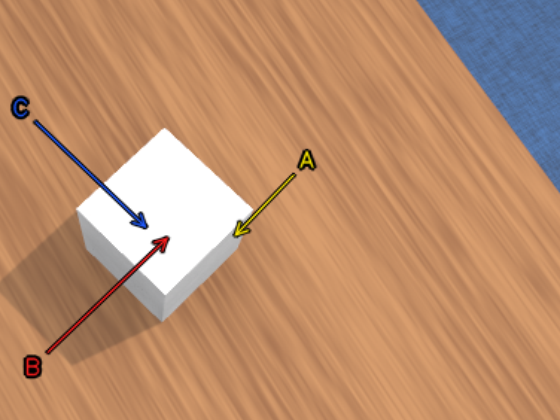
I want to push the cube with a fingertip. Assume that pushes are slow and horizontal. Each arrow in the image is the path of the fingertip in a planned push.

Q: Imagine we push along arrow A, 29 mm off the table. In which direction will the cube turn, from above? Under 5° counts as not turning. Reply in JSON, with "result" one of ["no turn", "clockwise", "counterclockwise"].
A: {"result": "clockwise"}
